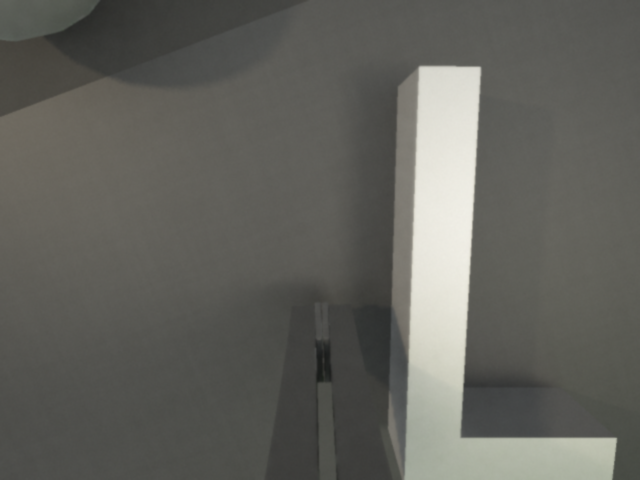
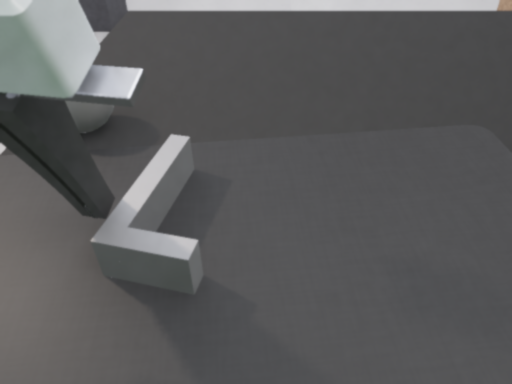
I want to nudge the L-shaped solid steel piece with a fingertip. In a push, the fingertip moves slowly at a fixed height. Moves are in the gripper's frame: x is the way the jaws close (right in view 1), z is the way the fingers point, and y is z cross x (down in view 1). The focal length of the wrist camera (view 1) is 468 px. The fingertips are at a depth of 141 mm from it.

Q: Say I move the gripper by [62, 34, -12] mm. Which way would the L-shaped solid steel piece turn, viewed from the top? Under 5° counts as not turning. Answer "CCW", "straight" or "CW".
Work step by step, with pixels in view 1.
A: The push goes from [322, 323] to [523, 426].
In view 1, it goes mostly right.
The center of mass is at [451, 323].
The push's line passes below the center of mass.
Pushing right, below the center of mass, turns it counterclockwise.
Answer: CCW

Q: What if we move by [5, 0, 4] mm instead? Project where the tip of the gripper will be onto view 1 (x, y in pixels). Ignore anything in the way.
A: [338, 315]

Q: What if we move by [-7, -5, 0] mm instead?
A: [297, 311]

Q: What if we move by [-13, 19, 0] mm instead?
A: [283, 371]
